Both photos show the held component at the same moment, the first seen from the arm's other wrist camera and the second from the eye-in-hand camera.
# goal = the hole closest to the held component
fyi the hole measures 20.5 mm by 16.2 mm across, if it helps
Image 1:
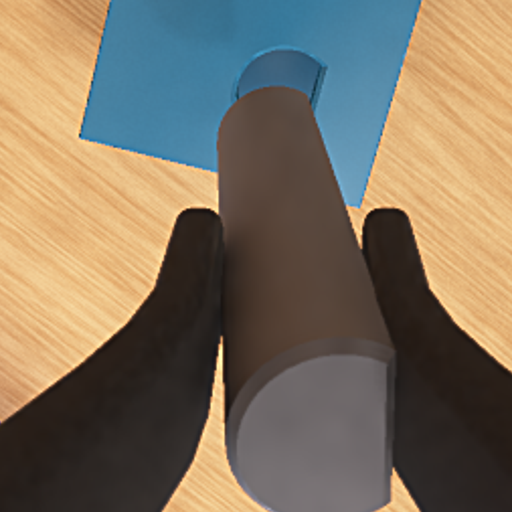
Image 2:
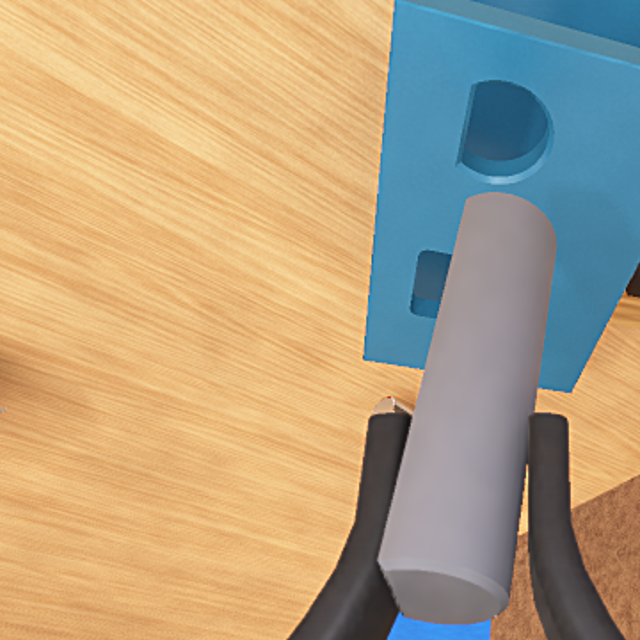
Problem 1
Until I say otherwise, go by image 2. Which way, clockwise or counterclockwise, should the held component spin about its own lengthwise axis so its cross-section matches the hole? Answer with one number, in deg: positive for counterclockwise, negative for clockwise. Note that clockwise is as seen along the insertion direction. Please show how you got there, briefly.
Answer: Across its tip, its midline runs from (464, 234) to (539, 239)
Matched to the hole, that would run from (464, 226) to (538, 247)
So it's rolled about 15° counterclockwise
=> -15
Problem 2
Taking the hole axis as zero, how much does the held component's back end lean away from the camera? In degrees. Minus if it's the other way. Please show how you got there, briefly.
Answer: If it were straight, the held component would be seen about 42° from end-on
It's seen about 40° from end-on
Its back end leans 42 - 40 = 2° closer to the camera, so its tip points farther from the camera
=> -2
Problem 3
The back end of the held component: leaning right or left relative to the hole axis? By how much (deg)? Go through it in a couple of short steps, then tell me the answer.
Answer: Tip at (501, 237)
50 mm back along its center line: (456, 468)
If it were straight, that would be at (494, 477)
The difference has a component of 38.0 px left
At about 6.9 px/mm, that's 38.0 / 6.9 = 5.5 mm
Its back end leans asin(5.5 / 50) = 6° that way, so its tip points right
=> Left, 6°
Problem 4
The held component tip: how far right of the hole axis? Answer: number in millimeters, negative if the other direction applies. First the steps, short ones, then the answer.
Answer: Tip at (501, 237), hole at (497, 135)
Gap along the axis ≈ 27.0 mm
Pushed straight in, it lands at (504, 141)
Its miss has a component of 7.6 px right
Scale that way ≈ 5.04 px/mm
Offset = 7.6 / 5.04 = 1.5 mm
=> 1.5
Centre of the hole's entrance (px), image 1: (284, 97)
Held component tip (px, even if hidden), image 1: (274, 138)
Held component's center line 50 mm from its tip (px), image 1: (308, 308)
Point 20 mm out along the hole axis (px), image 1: (282, 131)
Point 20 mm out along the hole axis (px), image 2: (494, 204)
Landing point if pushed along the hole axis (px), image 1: (277, 91)
